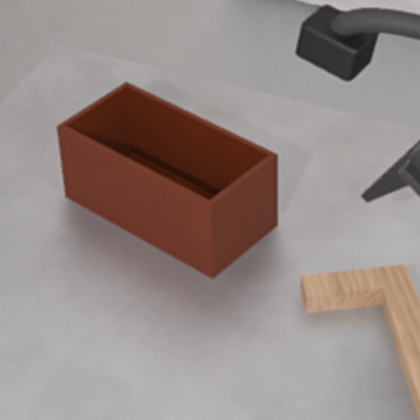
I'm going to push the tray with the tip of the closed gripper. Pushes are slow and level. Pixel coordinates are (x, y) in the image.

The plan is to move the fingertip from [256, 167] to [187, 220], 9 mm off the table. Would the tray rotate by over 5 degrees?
Yes.
